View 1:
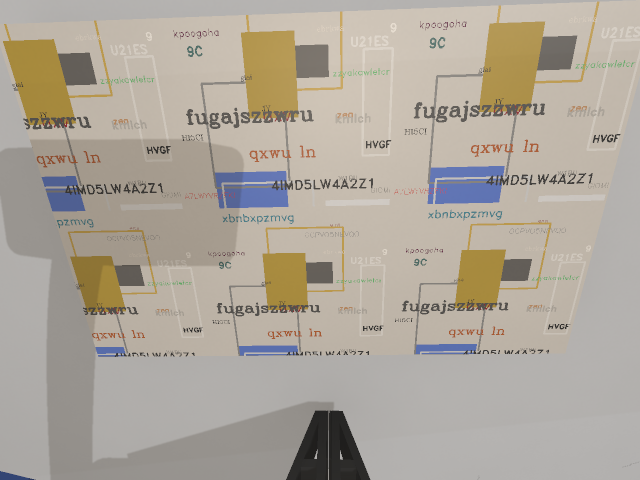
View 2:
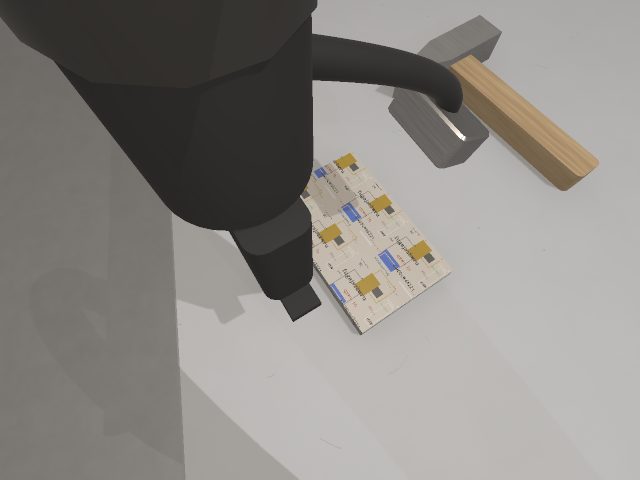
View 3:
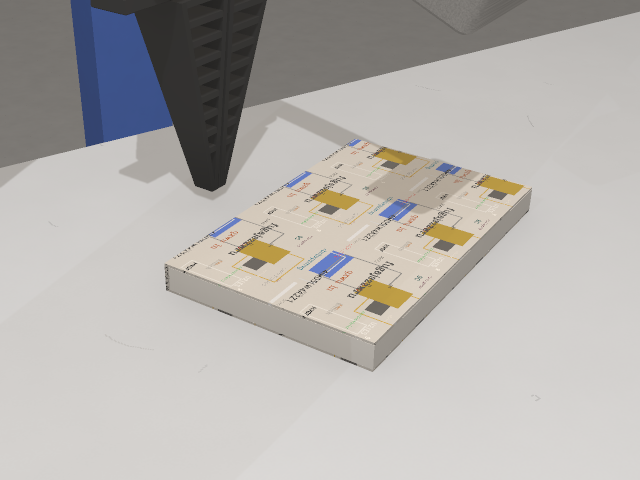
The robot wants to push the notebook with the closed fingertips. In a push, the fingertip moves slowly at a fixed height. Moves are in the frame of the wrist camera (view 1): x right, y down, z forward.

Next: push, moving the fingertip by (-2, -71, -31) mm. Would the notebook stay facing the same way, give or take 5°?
Yes.

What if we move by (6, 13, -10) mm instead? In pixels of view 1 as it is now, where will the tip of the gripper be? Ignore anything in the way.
(348, 475)

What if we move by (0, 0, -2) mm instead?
(329, 424)
